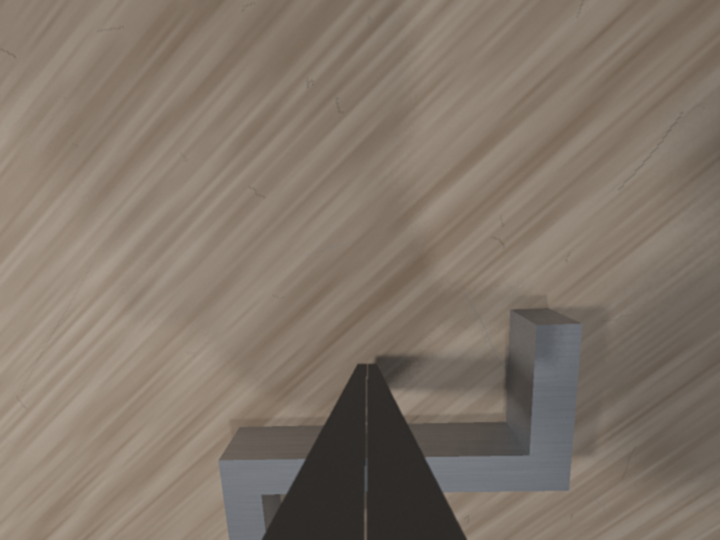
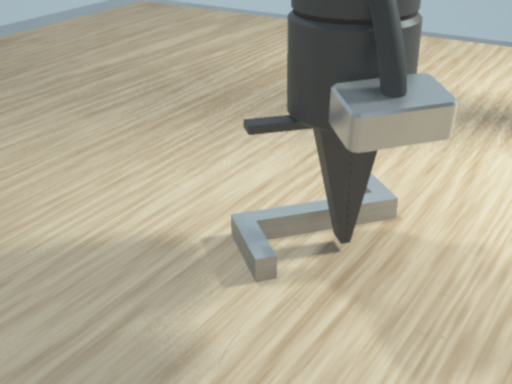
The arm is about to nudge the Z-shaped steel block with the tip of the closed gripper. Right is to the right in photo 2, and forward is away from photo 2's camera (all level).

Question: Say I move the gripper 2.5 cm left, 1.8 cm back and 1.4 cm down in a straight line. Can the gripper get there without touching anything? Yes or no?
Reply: No
